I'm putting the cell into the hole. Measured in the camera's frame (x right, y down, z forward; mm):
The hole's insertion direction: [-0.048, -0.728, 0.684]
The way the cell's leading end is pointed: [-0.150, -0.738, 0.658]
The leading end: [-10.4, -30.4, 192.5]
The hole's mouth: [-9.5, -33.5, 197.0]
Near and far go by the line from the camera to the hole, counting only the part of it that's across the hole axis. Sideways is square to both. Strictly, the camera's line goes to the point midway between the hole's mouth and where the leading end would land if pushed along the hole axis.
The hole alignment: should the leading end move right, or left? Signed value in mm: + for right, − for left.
1.2
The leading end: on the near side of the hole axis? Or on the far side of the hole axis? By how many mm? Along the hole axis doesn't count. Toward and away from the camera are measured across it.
1.1 mm to the near side
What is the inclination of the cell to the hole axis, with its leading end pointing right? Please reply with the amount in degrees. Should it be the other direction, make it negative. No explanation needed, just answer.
-5.9
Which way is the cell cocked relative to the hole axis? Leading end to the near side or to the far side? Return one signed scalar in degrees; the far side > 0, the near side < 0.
-1.4
